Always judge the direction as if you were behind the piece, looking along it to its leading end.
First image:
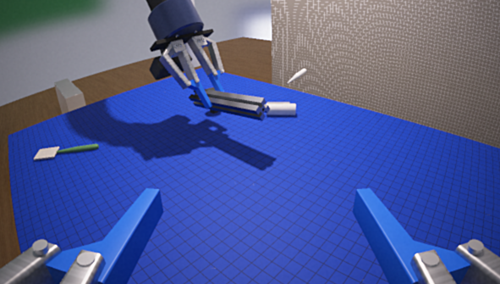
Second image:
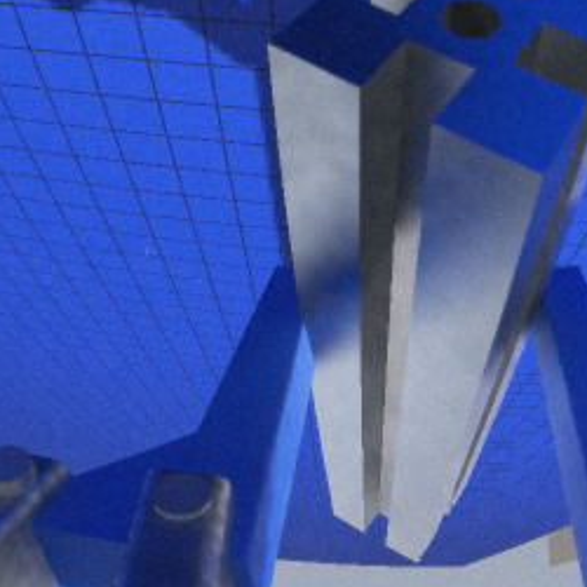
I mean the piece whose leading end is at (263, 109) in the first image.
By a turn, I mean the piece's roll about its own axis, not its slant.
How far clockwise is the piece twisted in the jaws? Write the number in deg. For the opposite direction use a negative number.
30
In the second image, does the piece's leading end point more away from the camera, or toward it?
Away
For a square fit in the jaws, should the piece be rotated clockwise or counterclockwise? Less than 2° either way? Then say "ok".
Counterclockwise
